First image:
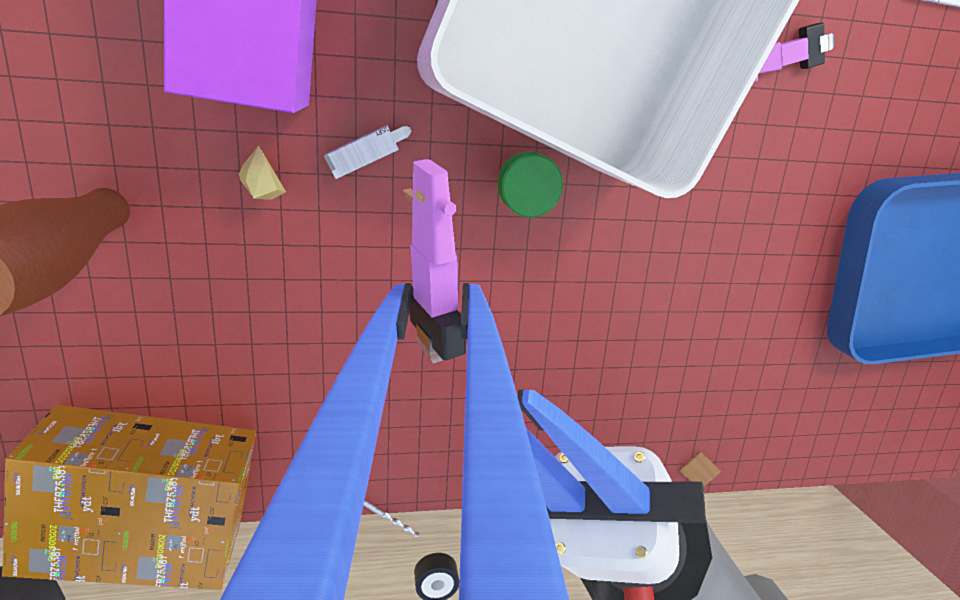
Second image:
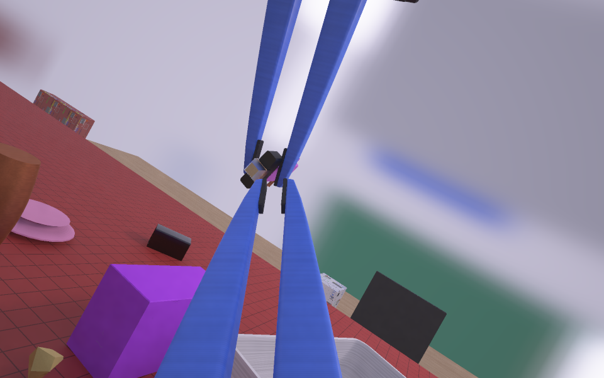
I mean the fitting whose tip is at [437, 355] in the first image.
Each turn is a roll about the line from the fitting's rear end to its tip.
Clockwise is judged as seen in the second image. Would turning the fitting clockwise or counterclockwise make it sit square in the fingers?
Counterclockwise
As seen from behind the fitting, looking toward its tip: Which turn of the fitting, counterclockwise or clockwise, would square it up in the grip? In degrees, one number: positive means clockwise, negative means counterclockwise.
29.8
